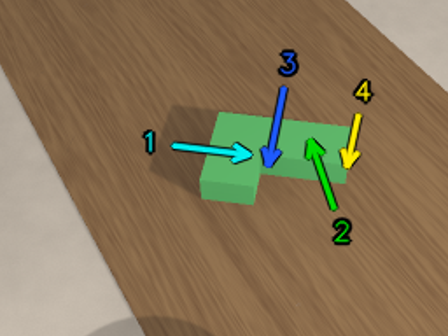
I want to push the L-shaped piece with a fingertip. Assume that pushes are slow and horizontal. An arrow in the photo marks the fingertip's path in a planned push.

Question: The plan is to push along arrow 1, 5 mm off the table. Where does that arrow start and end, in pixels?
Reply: From (174, 145) to (248, 154)

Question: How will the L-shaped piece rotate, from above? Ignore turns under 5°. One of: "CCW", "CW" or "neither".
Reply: neither
